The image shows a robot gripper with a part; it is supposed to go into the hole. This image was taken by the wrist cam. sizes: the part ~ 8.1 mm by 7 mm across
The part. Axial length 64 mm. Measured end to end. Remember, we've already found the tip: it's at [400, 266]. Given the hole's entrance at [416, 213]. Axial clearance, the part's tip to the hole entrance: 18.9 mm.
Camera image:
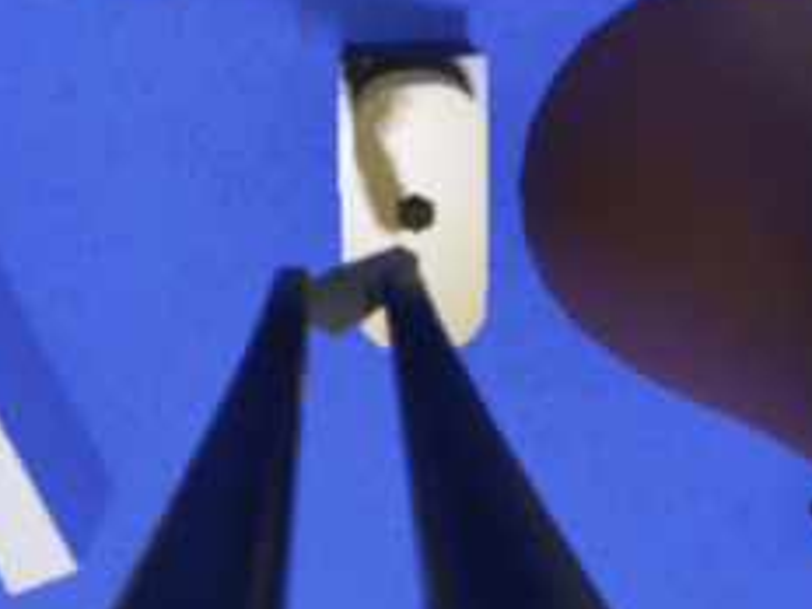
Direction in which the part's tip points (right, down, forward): [0.22, 0.02, 0.98]
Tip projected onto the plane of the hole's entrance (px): [396, 236]
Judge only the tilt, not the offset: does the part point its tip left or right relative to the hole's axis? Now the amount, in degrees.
Right, 7 degrees
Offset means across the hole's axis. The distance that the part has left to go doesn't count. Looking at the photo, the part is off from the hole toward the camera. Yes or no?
No
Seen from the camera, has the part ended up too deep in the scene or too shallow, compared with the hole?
Too deep
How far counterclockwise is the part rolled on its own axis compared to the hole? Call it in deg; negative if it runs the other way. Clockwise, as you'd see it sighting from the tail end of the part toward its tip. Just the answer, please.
0
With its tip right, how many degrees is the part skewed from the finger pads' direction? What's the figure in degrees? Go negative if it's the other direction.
10
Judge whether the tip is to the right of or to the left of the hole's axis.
Left
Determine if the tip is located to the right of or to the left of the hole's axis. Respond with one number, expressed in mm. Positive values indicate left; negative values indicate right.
4.6
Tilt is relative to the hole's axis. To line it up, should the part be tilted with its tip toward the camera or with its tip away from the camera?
Tilt it 16° with its tip toward the camera.
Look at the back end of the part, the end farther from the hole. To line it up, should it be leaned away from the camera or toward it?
Away
